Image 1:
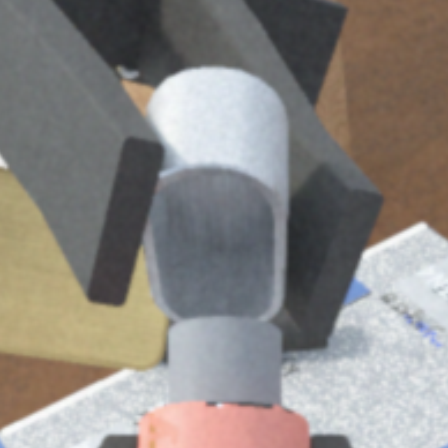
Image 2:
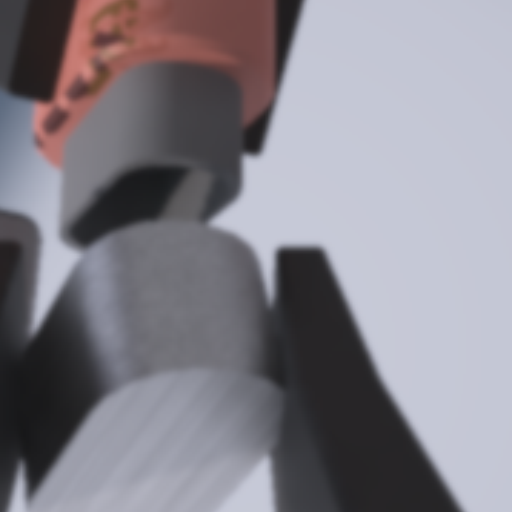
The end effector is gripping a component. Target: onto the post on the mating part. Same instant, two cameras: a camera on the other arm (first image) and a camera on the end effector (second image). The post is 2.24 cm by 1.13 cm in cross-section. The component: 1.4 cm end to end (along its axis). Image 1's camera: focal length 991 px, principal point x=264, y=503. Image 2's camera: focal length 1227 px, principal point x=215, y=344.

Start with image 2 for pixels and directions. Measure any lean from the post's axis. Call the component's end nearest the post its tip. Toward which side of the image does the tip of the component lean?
Left

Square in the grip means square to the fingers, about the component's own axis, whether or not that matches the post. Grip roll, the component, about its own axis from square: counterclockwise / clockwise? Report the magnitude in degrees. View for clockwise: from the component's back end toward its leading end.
Clockwise, 25 degrees

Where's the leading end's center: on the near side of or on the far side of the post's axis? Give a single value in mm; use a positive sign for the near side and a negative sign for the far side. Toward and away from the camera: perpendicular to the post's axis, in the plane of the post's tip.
2.1

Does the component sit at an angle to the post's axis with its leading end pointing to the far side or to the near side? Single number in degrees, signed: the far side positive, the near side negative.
18

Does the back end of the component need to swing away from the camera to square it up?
Yes
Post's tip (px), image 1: x=227, y=351
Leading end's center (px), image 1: x=215, y=258
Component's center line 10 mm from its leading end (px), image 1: x=218, y=190
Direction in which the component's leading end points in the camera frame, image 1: [-0.01, 0.89, -0.46]
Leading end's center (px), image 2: x=134, y=325
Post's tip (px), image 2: x=146, y=213
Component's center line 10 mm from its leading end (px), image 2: x=149, y=427
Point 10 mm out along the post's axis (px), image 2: x=143, y=321
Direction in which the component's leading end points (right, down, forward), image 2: [-0.15, -0.80, 0.57]
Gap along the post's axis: 11.1 mm
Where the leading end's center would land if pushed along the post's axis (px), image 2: x=138, y=203
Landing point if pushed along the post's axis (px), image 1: x=214, y=356
